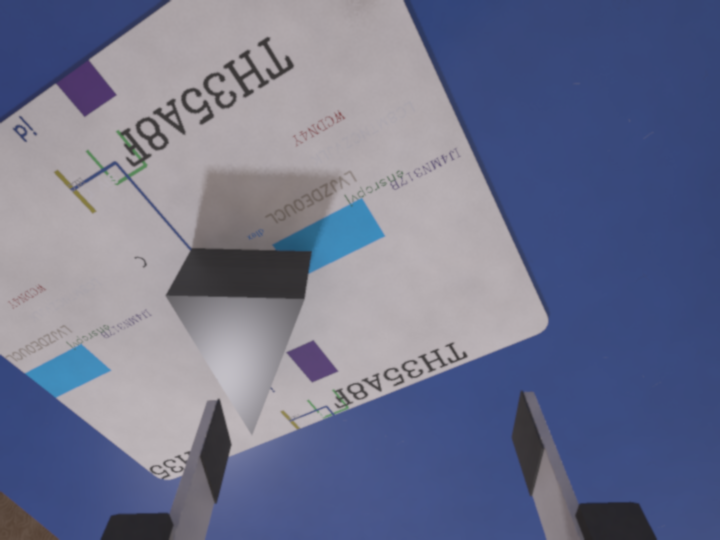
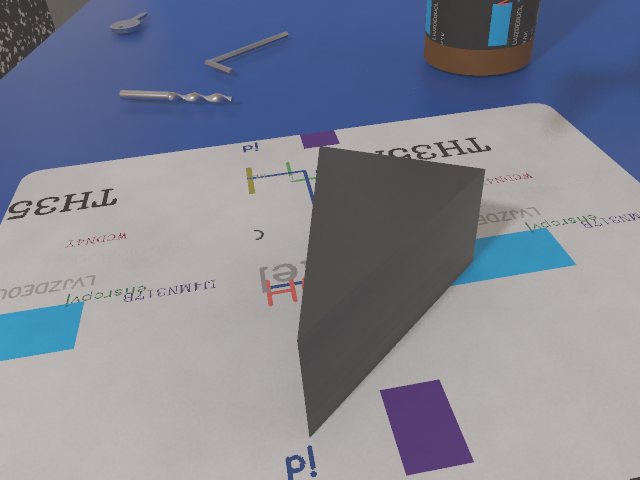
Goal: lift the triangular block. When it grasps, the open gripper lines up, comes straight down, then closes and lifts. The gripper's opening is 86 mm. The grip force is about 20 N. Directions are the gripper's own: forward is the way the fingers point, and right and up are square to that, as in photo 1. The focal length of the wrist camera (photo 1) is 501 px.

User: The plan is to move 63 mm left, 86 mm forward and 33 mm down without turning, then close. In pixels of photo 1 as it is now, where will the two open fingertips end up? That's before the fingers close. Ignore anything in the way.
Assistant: (146, 330) and (324, 325)

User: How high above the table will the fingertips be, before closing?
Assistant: 18 mm

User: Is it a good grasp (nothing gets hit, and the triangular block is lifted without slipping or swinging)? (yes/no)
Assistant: yes
